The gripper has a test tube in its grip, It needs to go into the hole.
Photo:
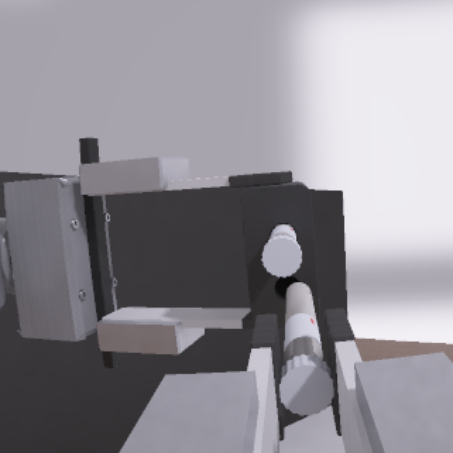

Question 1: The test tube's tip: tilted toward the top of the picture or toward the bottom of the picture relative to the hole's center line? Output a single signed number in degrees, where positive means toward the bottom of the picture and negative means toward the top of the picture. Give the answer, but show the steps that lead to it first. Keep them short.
Tip at (298, 294)
50 mm back along its center line: (301, 332)
If it were straight, that would be at (301, 332)
The difference has a component of 0.0 px toward the bottom of the picture
At about 3.32 px/mm, that's 0.0 / 3.32 = 0.0 mm
Its tail end leans asin(0.0 / 50) = 0° that way
Answer: 0
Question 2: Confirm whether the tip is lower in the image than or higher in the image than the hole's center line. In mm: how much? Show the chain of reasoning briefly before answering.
Tip at (298, 294), hole at (287, 288)
Gap along the axis ≈ 11.4 mm
Pushed straight in, it lands at (298, 287)
Its miss has a component of 0.9 px toward the top of the picture
Scale that way ≈ 2.49 px/mm
Offset = 0.9 / 2.49 = 0.4 mm
Answer: 0.4 mm higher
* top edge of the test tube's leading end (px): (298, 283)
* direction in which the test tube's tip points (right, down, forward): [-0.02, -0.01, 1.00]
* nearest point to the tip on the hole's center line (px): (287, 295)
